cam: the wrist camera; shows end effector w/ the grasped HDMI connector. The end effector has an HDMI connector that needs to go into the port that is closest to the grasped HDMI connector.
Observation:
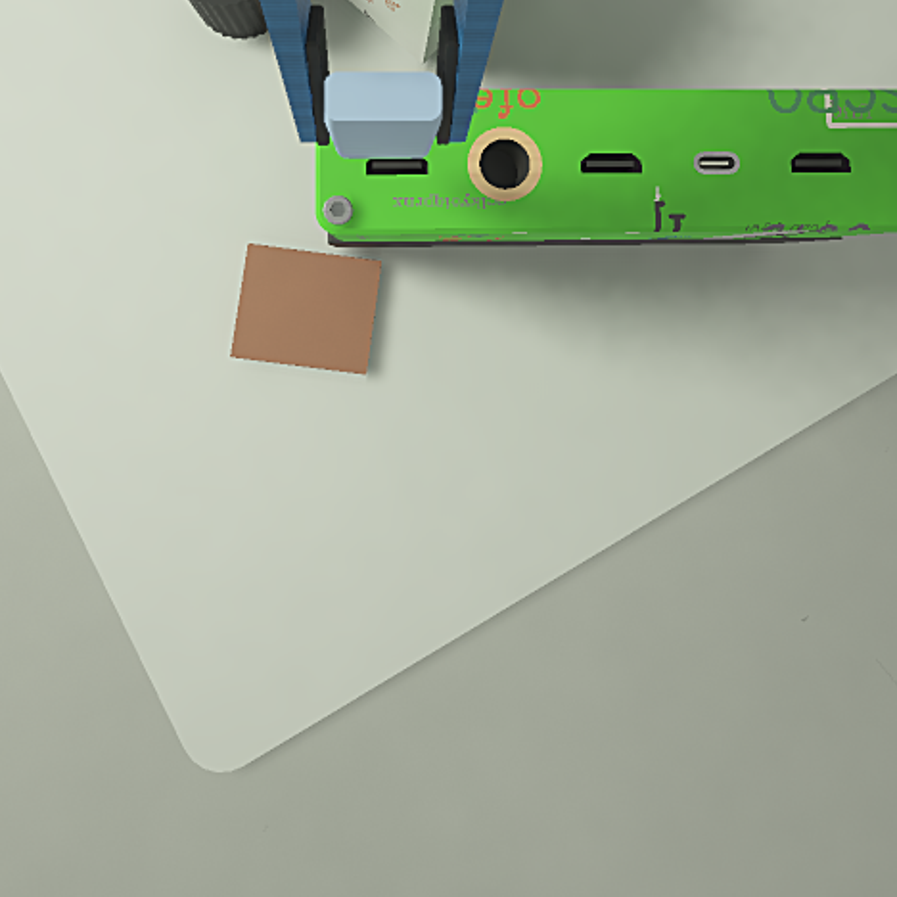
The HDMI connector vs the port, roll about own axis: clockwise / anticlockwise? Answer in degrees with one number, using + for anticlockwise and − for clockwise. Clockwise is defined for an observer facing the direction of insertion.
0
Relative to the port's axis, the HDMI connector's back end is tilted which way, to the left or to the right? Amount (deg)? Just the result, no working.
0 deg
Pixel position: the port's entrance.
(397, 164)
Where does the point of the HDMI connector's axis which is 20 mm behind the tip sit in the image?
(383, 125)
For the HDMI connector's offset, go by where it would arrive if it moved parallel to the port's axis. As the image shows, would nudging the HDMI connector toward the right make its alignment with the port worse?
No
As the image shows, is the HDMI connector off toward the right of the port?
No
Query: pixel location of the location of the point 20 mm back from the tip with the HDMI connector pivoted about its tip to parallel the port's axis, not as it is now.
(383, 125)
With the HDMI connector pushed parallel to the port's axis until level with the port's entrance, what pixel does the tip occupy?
(383, 162)
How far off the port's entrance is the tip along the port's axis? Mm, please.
Can't tell exactly when looking along the axis: roughly 10 to 25 mm. A look from the side would settle it.
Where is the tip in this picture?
(383, 148)
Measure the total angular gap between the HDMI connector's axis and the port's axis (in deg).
0 deg
